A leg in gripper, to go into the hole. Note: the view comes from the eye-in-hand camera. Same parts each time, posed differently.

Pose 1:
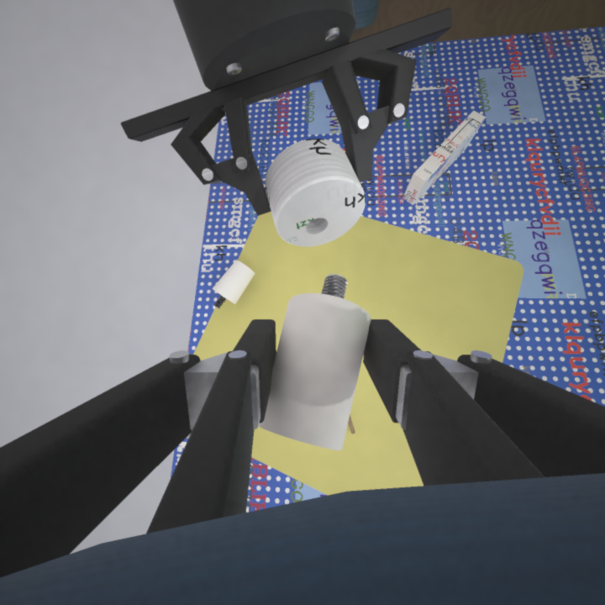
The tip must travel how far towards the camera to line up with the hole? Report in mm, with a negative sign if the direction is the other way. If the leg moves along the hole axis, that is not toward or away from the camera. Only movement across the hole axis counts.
0.1
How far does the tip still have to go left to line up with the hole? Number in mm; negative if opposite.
0.1
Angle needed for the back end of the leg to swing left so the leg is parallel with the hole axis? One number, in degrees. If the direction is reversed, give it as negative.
-28.1
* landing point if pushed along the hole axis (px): (317, 226)
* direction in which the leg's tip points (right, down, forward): [0.25, -0.89, 0.39]
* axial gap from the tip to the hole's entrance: 29.7 mm

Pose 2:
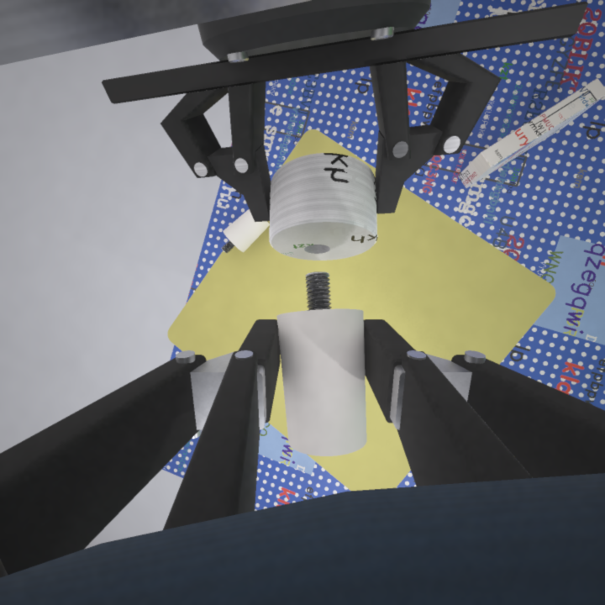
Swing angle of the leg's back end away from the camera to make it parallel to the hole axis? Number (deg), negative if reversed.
-0.2
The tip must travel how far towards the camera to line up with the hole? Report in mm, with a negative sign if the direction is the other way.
-3.1
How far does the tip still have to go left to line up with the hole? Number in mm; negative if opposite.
0.0
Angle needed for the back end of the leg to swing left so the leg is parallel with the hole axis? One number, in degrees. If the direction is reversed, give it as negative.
3.1
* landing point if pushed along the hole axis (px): (317, 246)
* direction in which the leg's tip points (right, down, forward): [-0.05, -0.99, 0.14]
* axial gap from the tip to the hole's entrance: 11.7 mm

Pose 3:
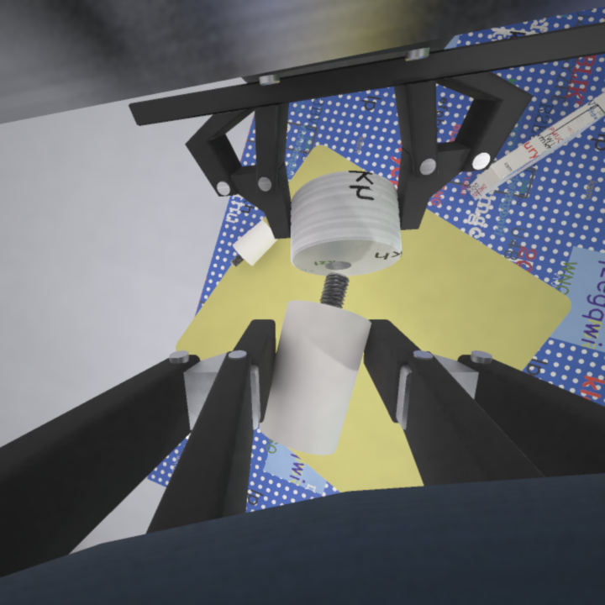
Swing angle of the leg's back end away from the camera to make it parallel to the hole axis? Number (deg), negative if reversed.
3.9
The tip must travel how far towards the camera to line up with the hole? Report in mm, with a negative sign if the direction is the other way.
-0.1
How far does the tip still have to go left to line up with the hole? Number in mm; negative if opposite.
-0.2
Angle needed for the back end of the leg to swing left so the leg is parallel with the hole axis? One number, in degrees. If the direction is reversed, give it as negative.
-14.9
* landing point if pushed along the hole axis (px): (337, 265)
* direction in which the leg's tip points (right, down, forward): [0.26, -0.94, 0.20]
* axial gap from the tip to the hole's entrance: 4.9 mm

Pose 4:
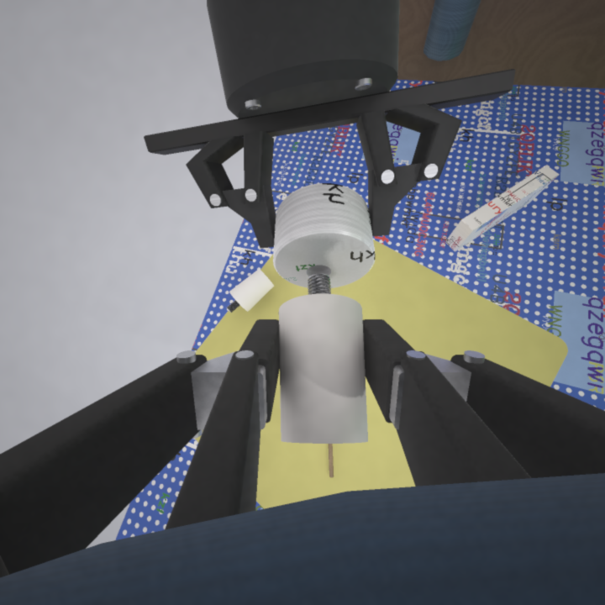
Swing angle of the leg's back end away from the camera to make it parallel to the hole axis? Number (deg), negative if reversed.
0.0
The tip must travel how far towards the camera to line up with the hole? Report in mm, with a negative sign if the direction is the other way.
0.0
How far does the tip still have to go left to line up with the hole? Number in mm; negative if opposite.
0.0
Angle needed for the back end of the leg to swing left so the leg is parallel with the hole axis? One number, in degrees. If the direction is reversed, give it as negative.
0.0
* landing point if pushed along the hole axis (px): (318, 272)
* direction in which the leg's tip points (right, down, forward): [0.00, -0.90, 0.43]
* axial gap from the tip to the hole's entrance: 3.3 mm

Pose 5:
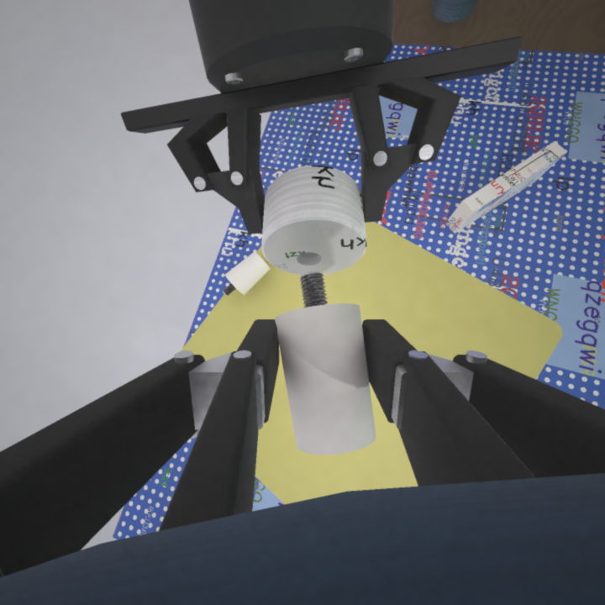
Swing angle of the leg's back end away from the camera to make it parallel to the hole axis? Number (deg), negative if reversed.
-9.1
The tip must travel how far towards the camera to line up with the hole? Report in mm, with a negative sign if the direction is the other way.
-1.8
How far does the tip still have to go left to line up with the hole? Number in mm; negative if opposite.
0.9
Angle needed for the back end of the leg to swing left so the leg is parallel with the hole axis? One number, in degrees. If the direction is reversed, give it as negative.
7.3
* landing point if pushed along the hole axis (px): (311, 257)
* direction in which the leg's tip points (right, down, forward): [-0.13, -0.97, 0.21]
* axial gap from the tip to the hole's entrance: 8.7 mm
